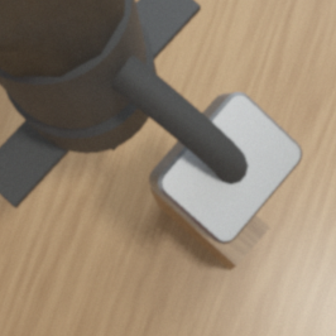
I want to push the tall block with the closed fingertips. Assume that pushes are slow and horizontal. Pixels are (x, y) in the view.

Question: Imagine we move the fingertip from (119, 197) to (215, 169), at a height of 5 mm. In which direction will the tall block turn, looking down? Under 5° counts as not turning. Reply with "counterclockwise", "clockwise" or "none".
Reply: clockwise
